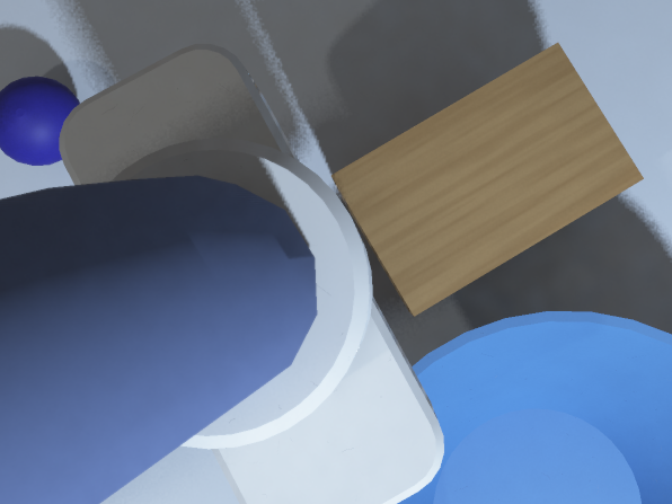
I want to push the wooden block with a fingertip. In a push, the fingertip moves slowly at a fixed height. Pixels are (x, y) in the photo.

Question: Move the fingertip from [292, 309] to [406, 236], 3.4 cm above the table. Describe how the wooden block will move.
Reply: It slides along with almost no turn.
